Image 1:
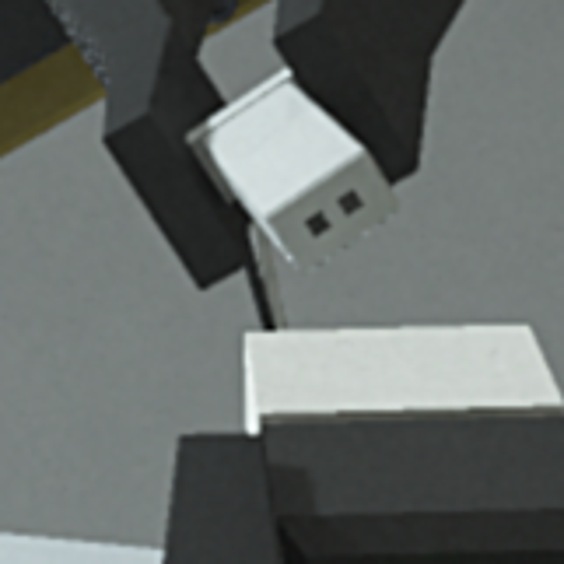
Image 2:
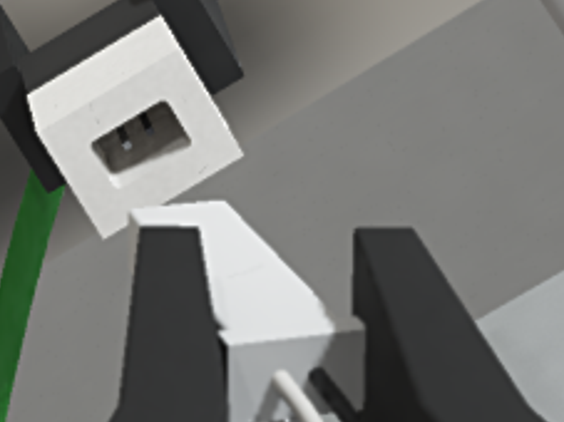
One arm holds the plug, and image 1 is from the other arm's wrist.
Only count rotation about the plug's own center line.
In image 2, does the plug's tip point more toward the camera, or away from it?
away
